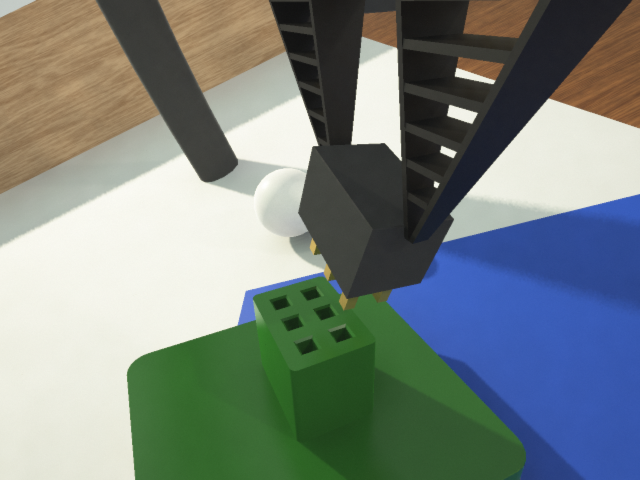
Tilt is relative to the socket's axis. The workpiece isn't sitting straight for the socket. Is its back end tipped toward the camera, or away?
Toward
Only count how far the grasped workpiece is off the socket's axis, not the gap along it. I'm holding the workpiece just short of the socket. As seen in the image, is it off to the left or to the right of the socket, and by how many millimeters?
To the right, 12.9 mm
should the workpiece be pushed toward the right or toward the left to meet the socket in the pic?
toward the left
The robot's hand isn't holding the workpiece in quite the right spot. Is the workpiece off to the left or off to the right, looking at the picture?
It's off to the right.
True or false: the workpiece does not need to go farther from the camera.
True
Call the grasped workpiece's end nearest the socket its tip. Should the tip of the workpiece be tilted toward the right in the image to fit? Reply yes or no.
yes
